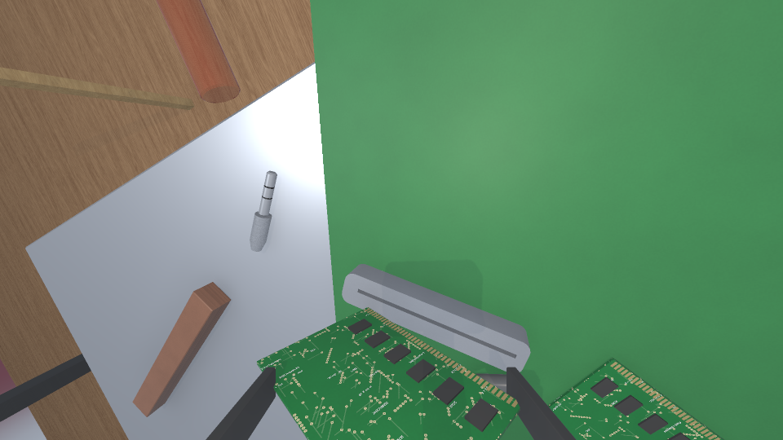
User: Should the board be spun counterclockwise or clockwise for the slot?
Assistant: Clockwise
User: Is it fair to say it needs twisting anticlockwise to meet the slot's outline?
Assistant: No
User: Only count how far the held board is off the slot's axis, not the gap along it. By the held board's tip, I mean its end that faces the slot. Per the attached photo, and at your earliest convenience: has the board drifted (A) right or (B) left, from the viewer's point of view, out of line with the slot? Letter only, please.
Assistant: A
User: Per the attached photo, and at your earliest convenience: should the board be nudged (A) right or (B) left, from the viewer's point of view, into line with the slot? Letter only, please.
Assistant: B
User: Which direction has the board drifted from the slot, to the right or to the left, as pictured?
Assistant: It has drifted to the right.
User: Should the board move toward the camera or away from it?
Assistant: away
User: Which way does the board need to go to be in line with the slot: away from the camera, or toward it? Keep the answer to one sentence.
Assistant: It needs to go away from the camera.
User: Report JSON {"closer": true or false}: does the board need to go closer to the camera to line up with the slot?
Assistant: {"closer": false}
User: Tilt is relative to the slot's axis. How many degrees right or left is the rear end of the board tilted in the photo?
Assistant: 28° left.
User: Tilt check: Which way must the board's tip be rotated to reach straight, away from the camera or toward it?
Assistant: The tip must be rotated 8° away from the camera.
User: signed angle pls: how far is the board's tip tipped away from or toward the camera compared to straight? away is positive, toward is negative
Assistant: -8°
